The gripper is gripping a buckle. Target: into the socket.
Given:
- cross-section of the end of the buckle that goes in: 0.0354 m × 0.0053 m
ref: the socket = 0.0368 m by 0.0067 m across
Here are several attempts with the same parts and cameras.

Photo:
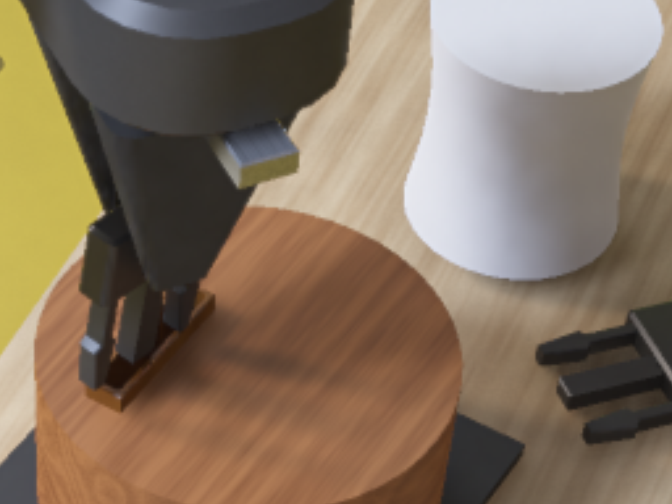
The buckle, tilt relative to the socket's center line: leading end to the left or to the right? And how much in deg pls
left, 6 degrees
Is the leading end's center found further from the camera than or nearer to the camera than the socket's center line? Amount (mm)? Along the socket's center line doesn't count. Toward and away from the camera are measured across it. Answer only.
nearer, 6.7 mm
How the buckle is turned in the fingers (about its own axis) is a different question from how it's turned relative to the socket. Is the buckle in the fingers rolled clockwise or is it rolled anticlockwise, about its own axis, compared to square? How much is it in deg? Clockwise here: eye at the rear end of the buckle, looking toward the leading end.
anticlockwise, 25 degrees

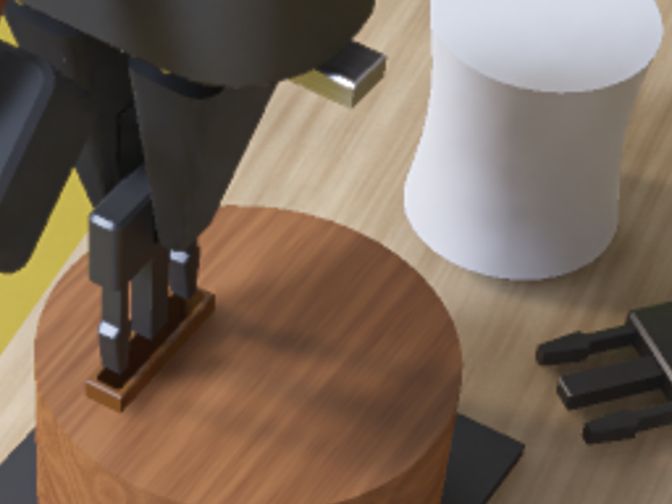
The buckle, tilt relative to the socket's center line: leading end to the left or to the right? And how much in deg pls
0 degrees
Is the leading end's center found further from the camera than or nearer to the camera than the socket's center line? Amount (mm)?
0.0 mm
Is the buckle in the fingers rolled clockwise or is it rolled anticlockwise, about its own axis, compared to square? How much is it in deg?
anticlockwise, 2 degrees

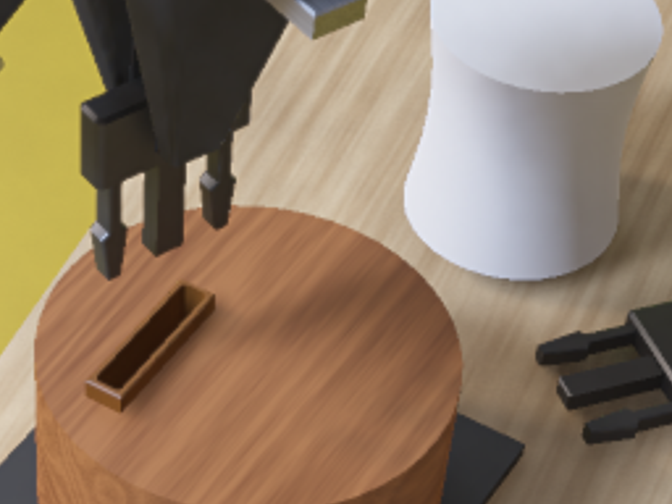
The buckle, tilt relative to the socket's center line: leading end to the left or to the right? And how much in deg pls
0 degrees
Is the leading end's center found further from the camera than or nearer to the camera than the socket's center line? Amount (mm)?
further, 1.4 mm
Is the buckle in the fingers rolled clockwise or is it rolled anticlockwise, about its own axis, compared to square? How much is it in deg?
0 degrees

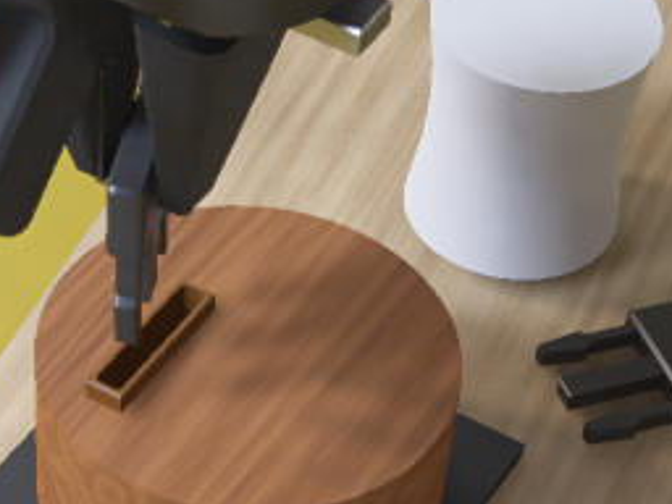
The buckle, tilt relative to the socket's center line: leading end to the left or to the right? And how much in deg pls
0 degrees
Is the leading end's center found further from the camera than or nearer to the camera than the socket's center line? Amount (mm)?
nearer, 5.9 mm
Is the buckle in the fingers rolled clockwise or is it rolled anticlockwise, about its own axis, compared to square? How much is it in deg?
anticlockwise, 21 degrees

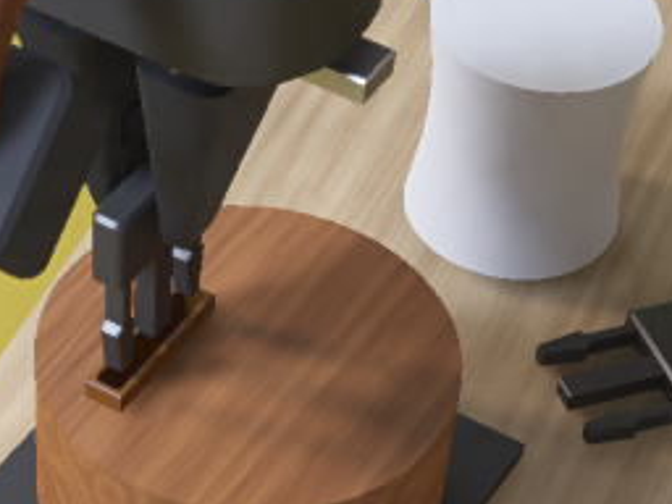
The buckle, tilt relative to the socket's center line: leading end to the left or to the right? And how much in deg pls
0 degrees
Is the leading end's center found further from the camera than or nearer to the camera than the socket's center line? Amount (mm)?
0.0 mm
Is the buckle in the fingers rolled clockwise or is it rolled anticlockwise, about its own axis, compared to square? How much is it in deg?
0 degrees

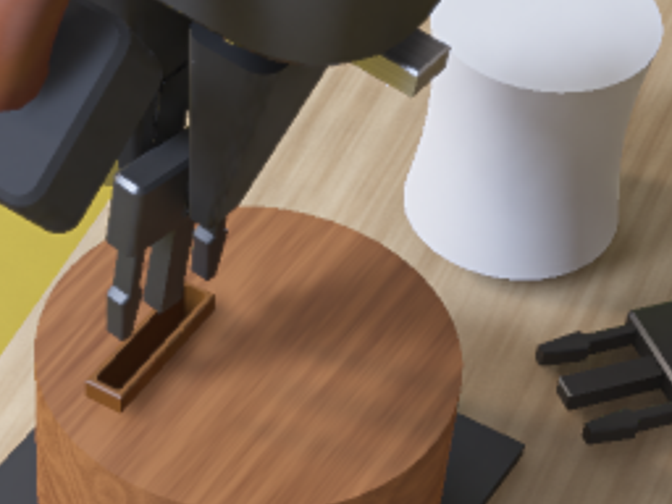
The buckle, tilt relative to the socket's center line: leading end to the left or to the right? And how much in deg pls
left, 6 degrees
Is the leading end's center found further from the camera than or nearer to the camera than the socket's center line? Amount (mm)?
nearer, 1.4 mm
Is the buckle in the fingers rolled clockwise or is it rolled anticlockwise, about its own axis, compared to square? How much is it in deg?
clockwise, 5 degrees

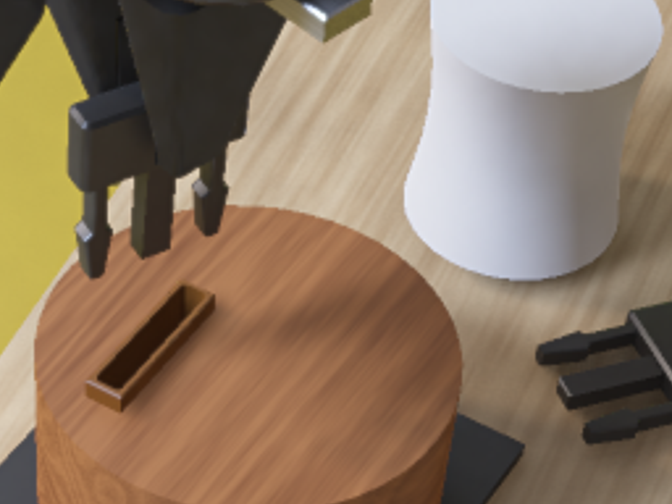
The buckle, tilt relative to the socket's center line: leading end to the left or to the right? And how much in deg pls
left, 2 degrees
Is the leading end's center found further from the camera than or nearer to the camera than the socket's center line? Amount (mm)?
nearer, 2.1 mm
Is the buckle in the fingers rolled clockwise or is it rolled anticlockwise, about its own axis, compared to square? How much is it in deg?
clockwise, 12 degrees
